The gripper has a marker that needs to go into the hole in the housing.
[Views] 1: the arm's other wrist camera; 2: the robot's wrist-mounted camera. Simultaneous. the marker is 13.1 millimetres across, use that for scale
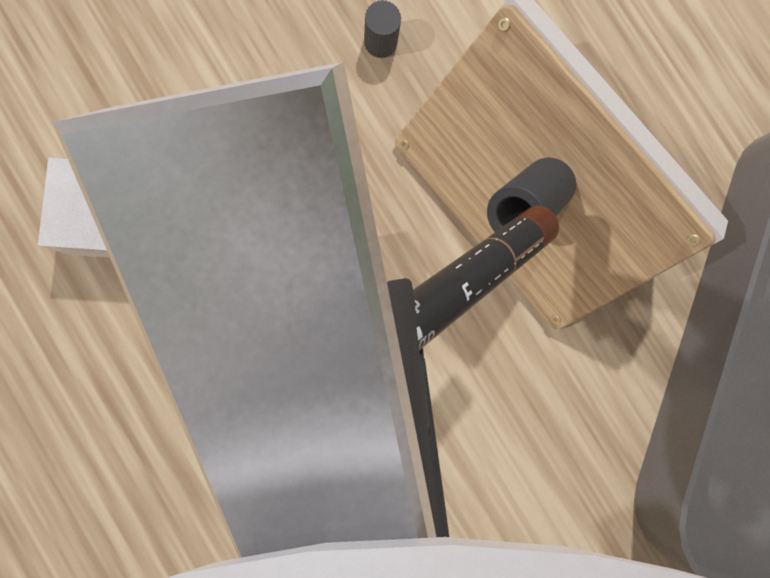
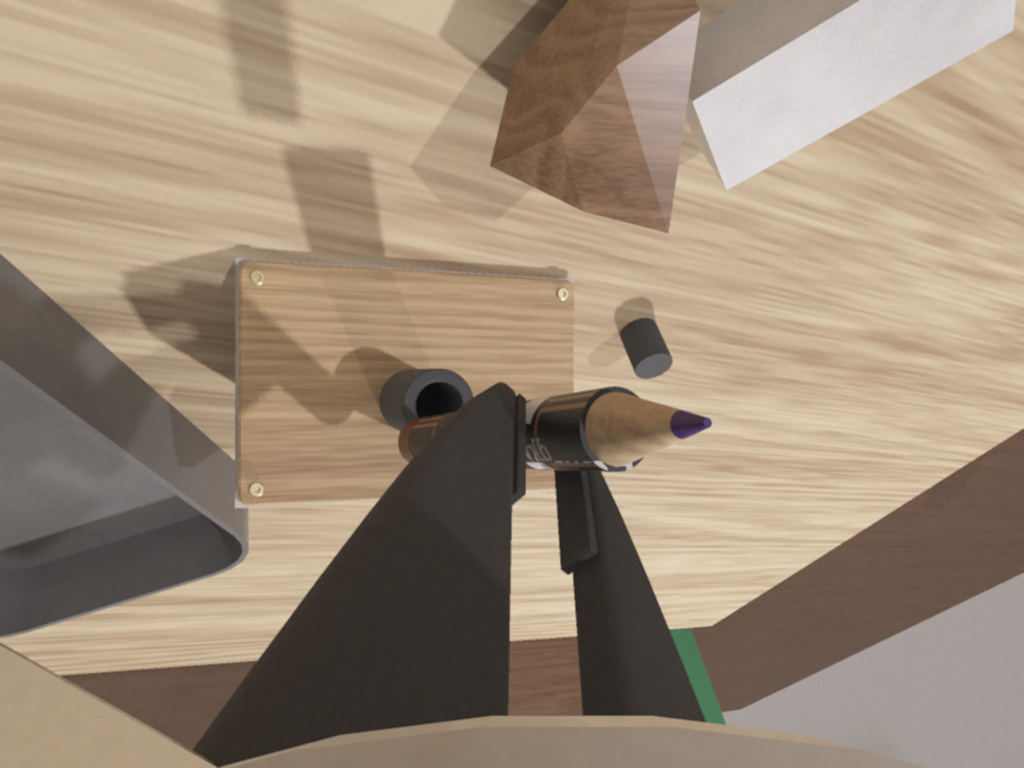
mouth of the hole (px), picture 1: (514, 216)
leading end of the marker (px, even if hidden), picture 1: (541, 223)
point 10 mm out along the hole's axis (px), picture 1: (503, 226)
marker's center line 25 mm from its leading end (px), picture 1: (502, 253)
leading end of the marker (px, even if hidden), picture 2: (419, 442)
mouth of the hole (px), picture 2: (439, 405)
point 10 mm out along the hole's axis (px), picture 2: (448, 407)
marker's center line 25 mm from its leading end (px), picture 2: (451, 439)
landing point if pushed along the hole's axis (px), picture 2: (413, 439)
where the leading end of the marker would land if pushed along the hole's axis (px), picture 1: (549, 216)
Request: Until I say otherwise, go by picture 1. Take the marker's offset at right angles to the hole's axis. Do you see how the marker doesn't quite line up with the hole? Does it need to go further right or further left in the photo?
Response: It needs to go further left.
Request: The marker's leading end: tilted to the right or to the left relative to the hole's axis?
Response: right
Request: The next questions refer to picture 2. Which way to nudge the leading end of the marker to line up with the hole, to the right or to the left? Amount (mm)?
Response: 7.5 mm right
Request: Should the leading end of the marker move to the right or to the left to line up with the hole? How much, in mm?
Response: 7.5 mm right
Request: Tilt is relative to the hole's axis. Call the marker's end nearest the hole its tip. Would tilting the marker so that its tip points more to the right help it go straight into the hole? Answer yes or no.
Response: yes
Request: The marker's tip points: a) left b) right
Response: a
